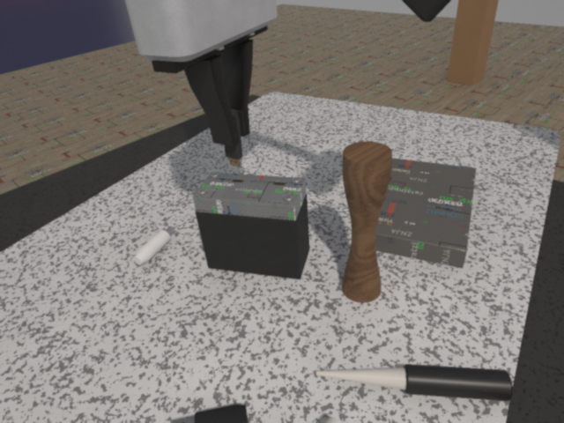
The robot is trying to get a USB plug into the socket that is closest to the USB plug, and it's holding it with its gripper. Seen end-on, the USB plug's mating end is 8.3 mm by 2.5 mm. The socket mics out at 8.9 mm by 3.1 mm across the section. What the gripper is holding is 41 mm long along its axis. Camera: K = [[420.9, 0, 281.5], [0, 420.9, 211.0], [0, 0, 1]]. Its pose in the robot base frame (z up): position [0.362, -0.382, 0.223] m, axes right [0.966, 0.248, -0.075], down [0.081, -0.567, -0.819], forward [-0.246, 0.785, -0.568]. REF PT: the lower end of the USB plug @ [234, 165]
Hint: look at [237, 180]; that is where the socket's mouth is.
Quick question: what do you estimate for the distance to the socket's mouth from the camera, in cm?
31.1 cm
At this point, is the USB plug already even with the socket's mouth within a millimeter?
no
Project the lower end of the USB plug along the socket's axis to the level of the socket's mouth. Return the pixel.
[237, 181]
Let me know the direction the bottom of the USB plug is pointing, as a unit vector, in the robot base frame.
[-0.05, -0.01, -1.00]
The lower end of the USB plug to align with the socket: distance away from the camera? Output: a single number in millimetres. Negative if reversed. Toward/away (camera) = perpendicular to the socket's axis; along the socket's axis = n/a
0.1
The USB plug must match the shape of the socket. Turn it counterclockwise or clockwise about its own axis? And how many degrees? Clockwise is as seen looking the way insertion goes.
Can't tell exactly from this view: somewhere between 8° counterclockwise and 48° counterclockwise. I'd look again from closer, or from another side.
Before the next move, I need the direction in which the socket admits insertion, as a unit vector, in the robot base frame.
[0.00, 0.00, -1.00]
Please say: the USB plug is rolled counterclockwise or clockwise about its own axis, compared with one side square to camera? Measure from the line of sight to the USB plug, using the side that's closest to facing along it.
clockwise
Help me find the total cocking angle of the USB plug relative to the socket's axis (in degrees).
3
